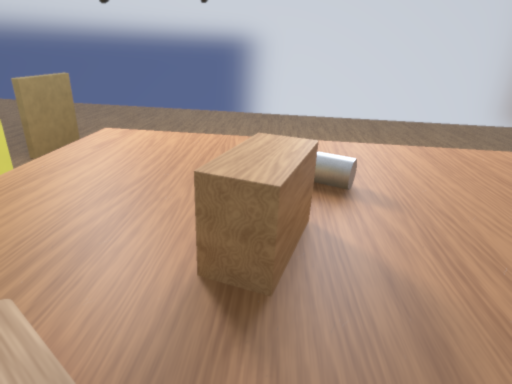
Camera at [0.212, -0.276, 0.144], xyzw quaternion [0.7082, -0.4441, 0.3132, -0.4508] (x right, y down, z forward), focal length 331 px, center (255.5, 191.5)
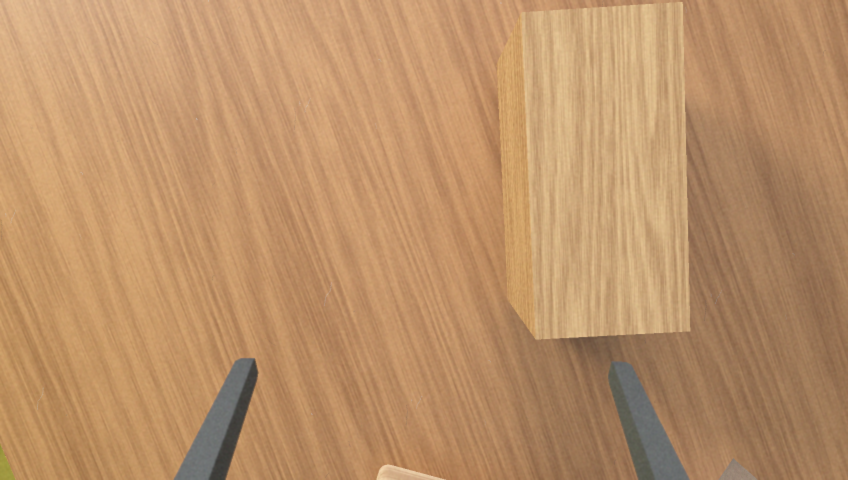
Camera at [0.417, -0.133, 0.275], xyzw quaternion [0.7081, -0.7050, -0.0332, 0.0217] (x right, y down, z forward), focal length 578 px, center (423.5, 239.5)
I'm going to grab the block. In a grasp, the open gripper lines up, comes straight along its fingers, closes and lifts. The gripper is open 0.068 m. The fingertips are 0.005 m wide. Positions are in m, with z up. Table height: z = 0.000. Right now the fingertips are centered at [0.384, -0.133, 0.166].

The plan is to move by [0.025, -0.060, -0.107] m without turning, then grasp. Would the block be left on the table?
No
